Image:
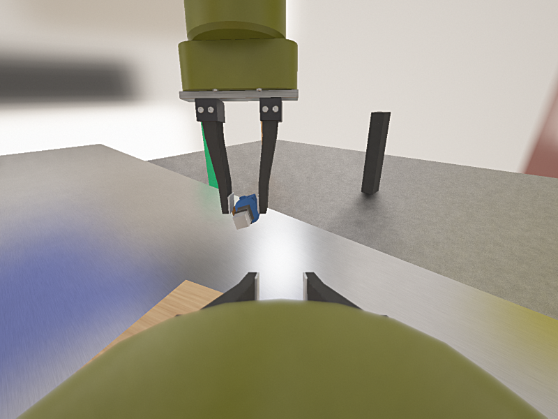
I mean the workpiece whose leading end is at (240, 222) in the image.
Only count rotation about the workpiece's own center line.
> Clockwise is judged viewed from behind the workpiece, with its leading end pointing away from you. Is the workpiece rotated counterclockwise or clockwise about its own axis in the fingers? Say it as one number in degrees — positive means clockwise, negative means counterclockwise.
16
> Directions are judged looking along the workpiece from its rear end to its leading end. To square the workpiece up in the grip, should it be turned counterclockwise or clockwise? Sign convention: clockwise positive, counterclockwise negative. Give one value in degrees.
-16
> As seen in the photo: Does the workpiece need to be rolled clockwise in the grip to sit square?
yes
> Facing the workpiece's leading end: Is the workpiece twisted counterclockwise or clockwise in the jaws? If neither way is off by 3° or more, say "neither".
counterclockwise
